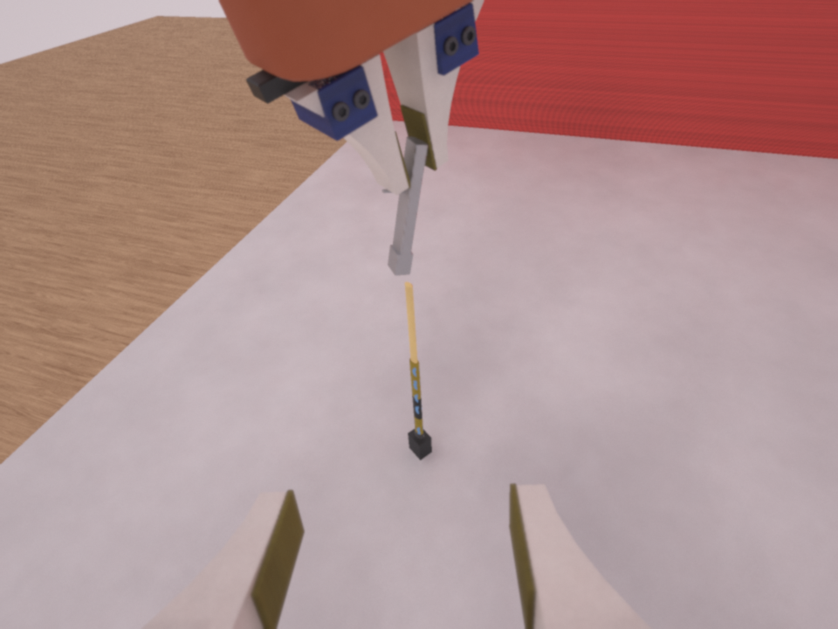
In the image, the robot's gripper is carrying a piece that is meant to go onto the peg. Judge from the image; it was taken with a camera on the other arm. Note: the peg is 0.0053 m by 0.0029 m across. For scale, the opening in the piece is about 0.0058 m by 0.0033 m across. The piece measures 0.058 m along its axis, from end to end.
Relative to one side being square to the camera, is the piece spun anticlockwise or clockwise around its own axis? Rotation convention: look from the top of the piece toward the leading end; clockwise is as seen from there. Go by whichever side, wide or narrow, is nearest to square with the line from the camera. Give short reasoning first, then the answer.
Across its leading end, its midline runs from (390, 270) to (406, 269)
Square to the camera, that would run from (390, 268) to (407, 271)
So it's rolled about 25° anticlockwise
Final answer: Anticlockwise
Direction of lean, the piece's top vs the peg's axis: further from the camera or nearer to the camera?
Further
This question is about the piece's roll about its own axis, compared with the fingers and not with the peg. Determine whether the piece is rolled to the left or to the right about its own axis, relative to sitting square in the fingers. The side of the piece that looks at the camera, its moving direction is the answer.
Left
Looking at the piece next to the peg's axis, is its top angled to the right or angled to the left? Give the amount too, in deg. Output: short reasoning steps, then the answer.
Leading end at (398, 270)
50 mm back along its center line: (414, 160)
If it were straight, that would be at (389, 165)
The difference has a component of 25.2 px to the right
At about 2.55 px/mm, that's 25.2 / 2.55 = 9.9 mm
Its top leans asin(9.9 / 50) = 11° that way, so its leading end points to the left
Final answer: Right, 11 degrees
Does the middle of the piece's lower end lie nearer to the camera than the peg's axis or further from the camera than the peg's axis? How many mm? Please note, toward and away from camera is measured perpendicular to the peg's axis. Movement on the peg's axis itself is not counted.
Nearer, 2.0 mm
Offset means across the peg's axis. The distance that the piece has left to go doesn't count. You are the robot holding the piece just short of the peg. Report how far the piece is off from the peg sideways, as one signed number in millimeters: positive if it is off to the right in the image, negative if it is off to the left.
-4.1 mm
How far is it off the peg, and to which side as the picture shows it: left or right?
4.1 mm to the left
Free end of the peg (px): (408, 284)
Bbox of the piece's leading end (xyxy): [387, 264, 410, 276]
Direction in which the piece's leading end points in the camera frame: [-0.15, 0.82, 0.55]
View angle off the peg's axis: 51 degrees
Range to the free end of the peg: 22.7 cm
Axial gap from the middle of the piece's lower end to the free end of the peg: 10.2 mm
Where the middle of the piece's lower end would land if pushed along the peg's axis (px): (400, 287)
